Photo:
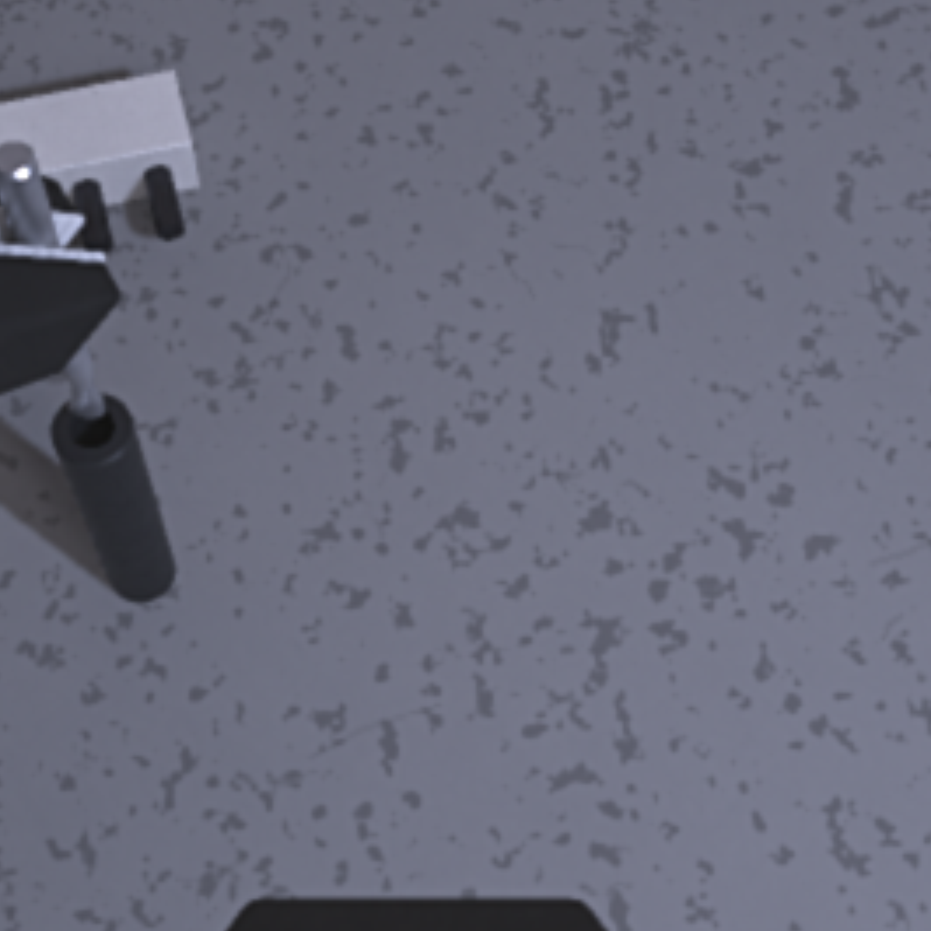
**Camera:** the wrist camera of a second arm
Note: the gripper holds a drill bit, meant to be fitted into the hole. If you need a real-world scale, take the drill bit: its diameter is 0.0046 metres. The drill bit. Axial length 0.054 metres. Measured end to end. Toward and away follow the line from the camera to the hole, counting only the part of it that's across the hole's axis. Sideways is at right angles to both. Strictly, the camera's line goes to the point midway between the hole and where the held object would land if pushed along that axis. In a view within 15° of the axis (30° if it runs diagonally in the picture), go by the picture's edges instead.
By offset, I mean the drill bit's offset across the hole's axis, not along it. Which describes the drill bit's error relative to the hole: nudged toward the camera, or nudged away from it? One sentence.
It's nudged away from the camera.
